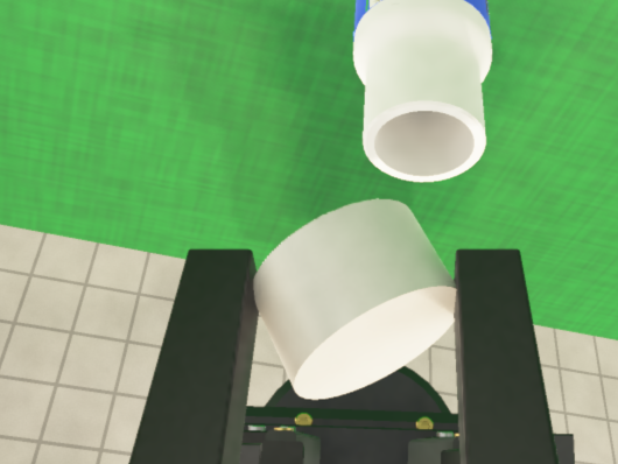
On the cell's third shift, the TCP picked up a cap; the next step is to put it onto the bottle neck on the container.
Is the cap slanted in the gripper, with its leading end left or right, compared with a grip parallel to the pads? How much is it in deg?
left, 28 degrees
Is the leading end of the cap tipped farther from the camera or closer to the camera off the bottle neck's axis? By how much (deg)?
closer, 6 degrees
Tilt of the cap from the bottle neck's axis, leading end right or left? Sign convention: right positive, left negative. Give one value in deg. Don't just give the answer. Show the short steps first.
Leading end at [333, 255]
10 mm back along its center line: [369, 322]
If it were straight, that would be at [329, 327]
The difference has a component of 40.4 px right
At about 8.5 px/mm, that's 40.4 / 8.5 = 4.8 mm
Its rear end leans asin(4.8 / 10) = 29° that way, so its leading end points left
Final answer: -29
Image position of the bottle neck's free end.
[424, 144]
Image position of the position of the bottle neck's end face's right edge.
[485, 146]
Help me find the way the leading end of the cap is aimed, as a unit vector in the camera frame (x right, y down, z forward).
[-0.47, -0.70, 0.54]
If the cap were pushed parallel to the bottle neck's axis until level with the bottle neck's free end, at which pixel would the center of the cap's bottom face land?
[341, 145]
